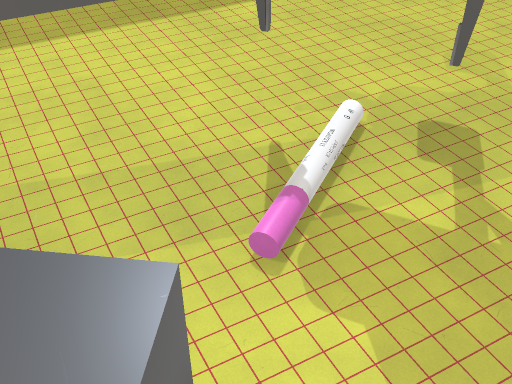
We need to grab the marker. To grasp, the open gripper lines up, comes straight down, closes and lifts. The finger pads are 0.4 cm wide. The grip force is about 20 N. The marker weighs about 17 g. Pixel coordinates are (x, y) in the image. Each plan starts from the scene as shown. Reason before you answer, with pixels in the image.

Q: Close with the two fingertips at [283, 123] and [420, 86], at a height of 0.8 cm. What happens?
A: Way in: clear.
The fingers overlap it by 0.6 cm from their tips.
They only catch its edge, so the first finger pushes it aside.
Answer: A finger catches its edge, and pushes it aside.

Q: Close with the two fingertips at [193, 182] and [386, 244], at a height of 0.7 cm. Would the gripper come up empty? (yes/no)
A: Way in: clear.
The fingers overlap it by 0.9 cm from their tips.
Width at the pads: 1.5 cm
Once gripped, the pads press on it head-on.
Weight: about 17 g
Center of mass: [314, 167], 4.2 cm horizontally from the middle of where it's gripped
The pads can hold that.
Answer: no

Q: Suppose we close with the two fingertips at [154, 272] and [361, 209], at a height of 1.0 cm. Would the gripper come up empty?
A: Way in: clear.
The fingers overlap it by 0.6 cm from their tips.
They only catch its edge, so the first finger pushes it aside.
Answer: Yes.

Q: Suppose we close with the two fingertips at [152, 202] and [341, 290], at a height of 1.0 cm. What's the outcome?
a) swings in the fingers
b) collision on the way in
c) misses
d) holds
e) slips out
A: Way in: clear.
Between the pads: nothing. They close 0.3 cm to the side of it.
Answer: c
